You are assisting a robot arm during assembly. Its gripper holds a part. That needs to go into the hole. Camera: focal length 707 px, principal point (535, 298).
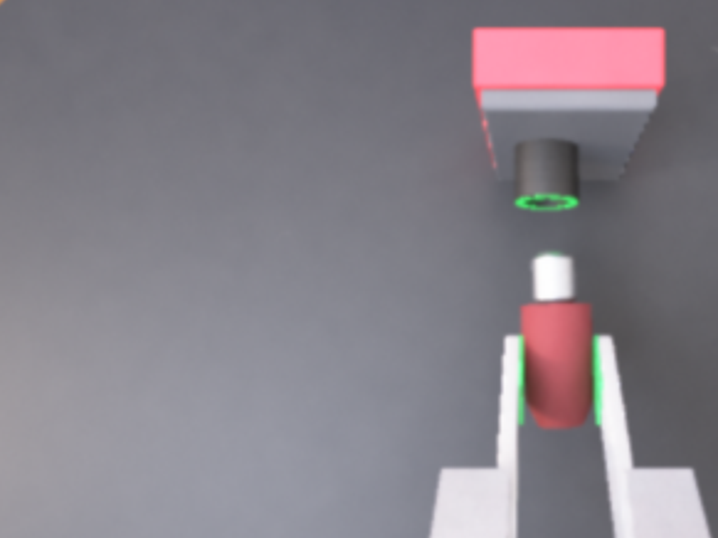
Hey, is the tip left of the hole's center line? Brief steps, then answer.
Tip at (553, 253), hole at (546, 202)
Gap along the axis ≈ 13.3 mm
Pushed straight in, it lands at (553, 204)
Its miss has a component of 6.8 px right
Scale that way ≈ 3.69 px/mm
Offset = 6.8 / 3.69 = 1.8 mm
Answer: No

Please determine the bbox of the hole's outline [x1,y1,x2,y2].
[523, 197, 570, 207]

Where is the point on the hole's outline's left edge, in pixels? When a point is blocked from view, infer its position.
(523, 202)

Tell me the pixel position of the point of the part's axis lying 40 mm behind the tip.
(560, 400)

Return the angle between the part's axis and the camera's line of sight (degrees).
85°

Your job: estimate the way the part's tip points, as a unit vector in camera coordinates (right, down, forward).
[-0.04, -1.00, 0.03]
